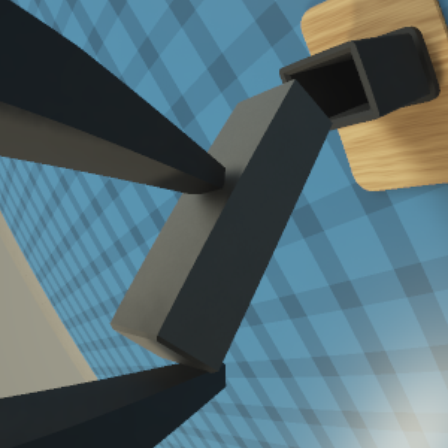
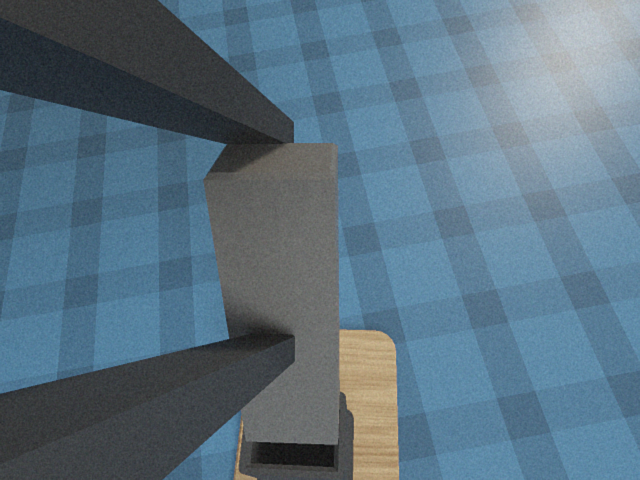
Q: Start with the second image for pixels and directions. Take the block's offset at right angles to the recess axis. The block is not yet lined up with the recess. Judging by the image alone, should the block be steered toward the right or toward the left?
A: Toward the left
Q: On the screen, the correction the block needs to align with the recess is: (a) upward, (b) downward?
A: (b) downward
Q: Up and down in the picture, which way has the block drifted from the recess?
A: Up
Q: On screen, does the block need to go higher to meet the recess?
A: No
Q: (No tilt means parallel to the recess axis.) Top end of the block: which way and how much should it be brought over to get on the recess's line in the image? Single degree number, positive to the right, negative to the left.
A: -2°
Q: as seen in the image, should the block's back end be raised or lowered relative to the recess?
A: it should be lowered.
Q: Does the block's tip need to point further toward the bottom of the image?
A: No
